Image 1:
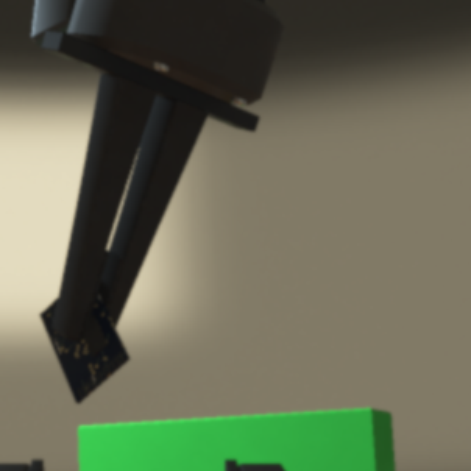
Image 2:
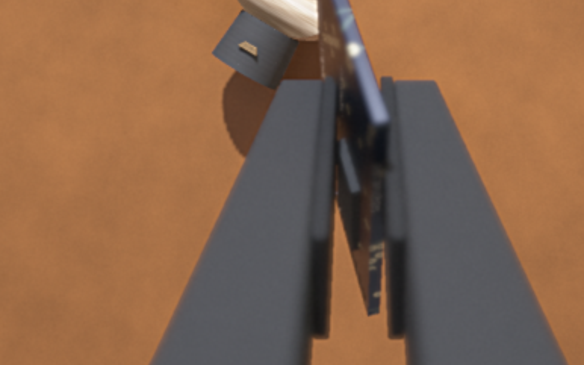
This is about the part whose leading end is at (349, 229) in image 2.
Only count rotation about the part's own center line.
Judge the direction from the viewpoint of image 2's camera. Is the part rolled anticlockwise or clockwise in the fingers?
Anticlockwise
